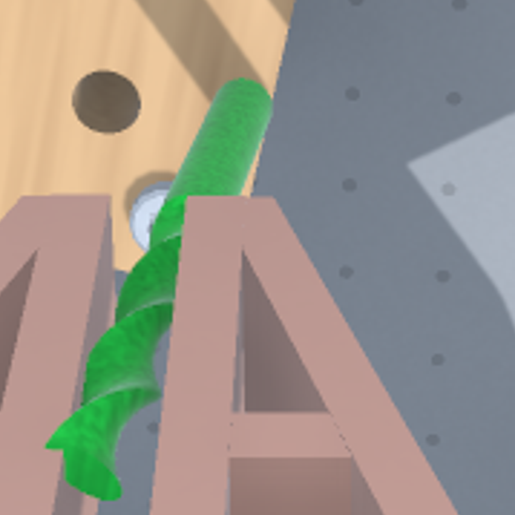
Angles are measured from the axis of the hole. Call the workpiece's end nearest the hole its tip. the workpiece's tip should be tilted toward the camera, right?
yes

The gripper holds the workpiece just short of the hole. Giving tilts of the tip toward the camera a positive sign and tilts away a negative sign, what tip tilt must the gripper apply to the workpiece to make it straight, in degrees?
+5°

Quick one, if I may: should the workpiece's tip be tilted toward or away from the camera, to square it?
Toward

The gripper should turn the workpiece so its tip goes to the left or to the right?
So the tip goes to the left.

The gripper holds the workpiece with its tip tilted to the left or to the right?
The tip is tilted to the right.

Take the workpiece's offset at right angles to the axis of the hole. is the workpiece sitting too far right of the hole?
yes
